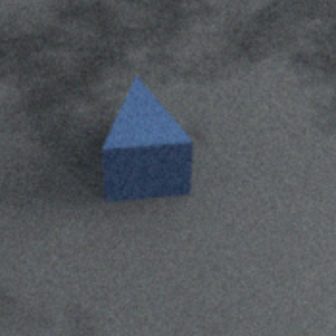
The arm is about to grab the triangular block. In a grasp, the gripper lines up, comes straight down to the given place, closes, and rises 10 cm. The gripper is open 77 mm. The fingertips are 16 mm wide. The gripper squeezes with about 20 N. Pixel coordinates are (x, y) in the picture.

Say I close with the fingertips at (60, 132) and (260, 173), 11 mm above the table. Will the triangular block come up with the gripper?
Yes.
